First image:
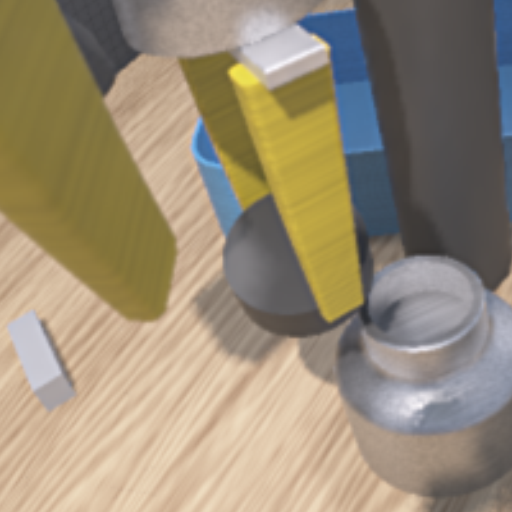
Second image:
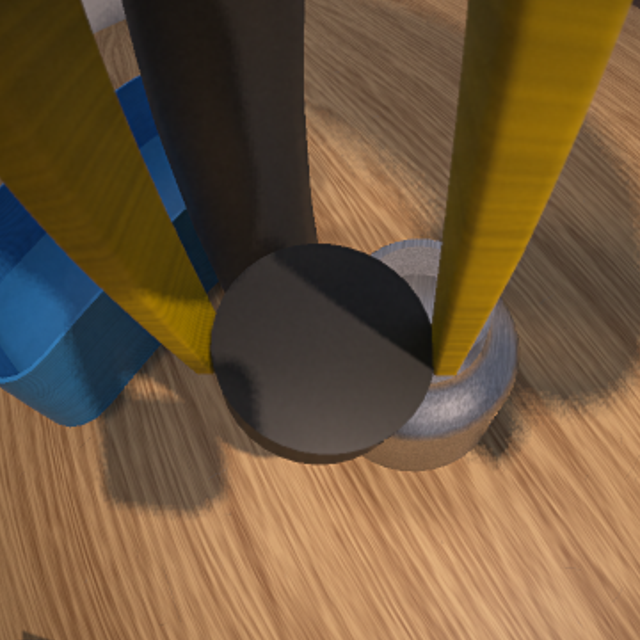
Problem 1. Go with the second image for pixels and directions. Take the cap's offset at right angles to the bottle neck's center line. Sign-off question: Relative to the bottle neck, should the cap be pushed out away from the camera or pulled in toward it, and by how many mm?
Out away from the camera, 30 mm
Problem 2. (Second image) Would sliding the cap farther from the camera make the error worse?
No
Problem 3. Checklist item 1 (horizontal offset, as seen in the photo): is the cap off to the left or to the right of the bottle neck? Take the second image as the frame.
Left
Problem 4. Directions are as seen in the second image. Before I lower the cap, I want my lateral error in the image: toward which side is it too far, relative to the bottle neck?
The left.
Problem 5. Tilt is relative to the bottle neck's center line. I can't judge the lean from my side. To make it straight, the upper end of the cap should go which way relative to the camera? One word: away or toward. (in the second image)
away
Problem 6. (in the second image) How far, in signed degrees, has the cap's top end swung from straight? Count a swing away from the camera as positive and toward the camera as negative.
-6°
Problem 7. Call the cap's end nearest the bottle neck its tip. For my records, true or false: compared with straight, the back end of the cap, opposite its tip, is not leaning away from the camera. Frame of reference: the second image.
True
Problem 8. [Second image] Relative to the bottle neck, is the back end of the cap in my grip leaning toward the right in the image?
Yes
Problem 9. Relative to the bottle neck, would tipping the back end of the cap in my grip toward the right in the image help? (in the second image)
No
